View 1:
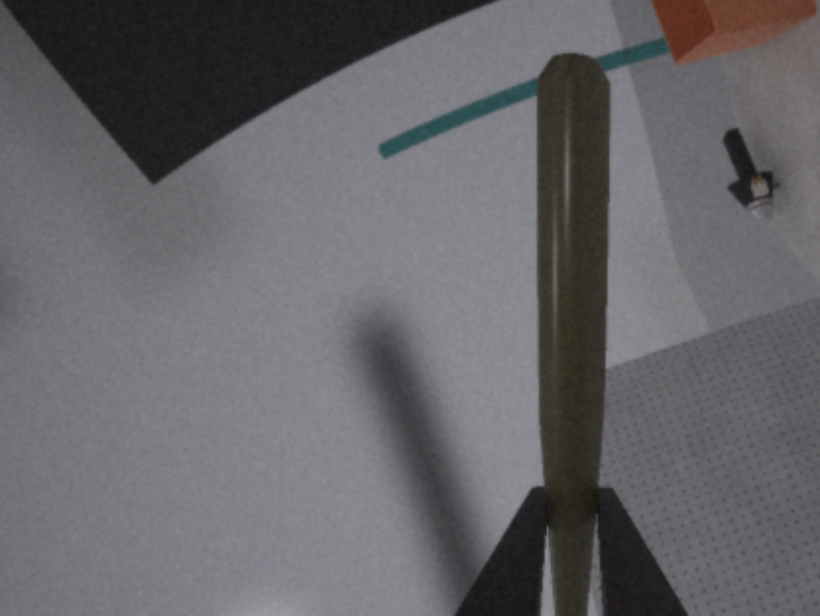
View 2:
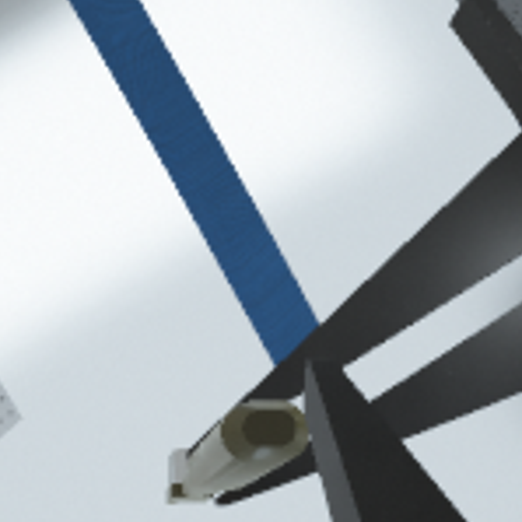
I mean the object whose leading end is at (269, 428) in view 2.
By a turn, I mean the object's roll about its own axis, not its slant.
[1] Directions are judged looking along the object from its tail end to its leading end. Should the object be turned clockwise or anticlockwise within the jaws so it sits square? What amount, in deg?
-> 29 deg clockwise
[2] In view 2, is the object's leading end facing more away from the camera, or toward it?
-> toward
